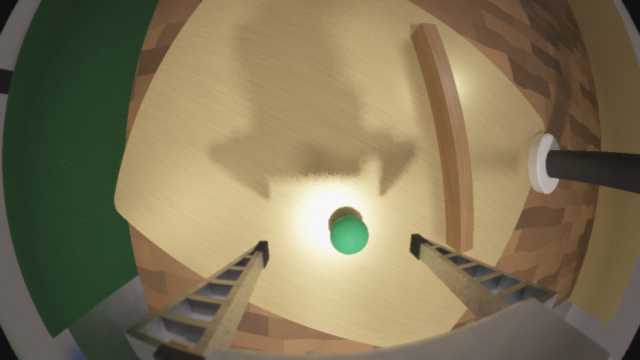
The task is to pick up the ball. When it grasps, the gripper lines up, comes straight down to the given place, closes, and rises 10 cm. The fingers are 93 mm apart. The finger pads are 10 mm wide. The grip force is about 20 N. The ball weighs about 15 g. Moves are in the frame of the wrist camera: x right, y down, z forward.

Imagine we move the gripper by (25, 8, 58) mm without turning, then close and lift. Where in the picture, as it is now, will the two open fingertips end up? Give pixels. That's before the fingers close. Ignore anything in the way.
(311, 238) and (409, 232)

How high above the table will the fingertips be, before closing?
21 mm

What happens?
It's held firmly, and lifts cleanly.
